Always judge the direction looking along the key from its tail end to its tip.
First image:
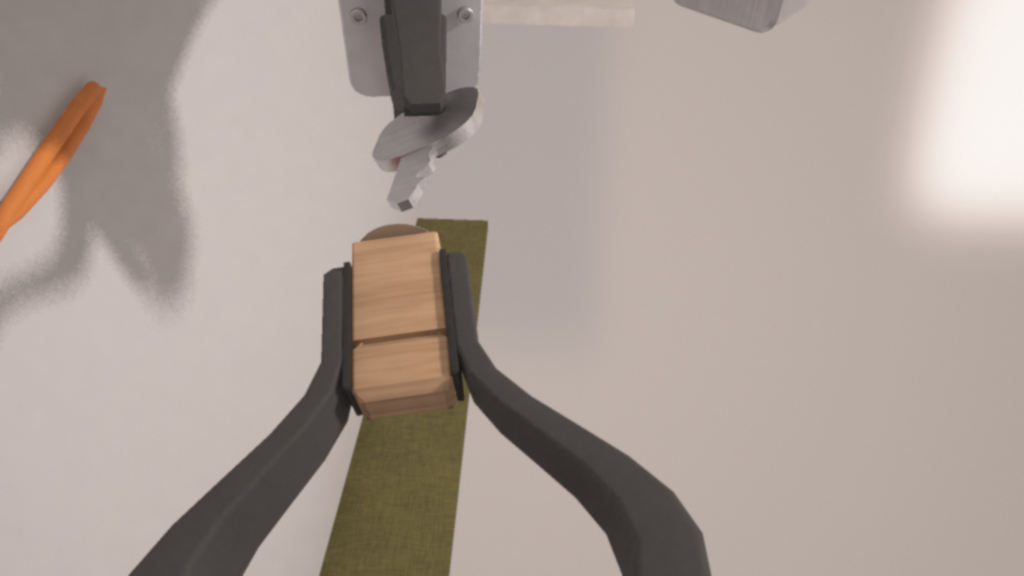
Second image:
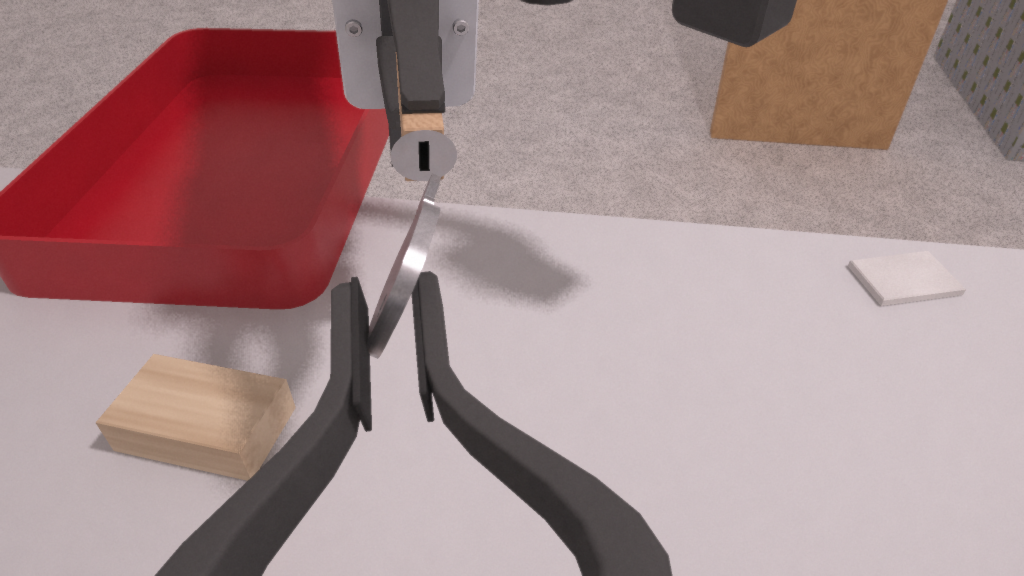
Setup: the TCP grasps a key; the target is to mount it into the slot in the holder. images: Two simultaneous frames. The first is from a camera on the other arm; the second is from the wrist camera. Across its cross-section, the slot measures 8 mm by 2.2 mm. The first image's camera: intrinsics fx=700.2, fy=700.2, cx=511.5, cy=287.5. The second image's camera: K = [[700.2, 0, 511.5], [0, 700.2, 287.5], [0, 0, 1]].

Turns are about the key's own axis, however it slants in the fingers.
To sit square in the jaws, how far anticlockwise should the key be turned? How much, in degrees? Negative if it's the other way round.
29
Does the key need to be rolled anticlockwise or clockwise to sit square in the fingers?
anticlockwise
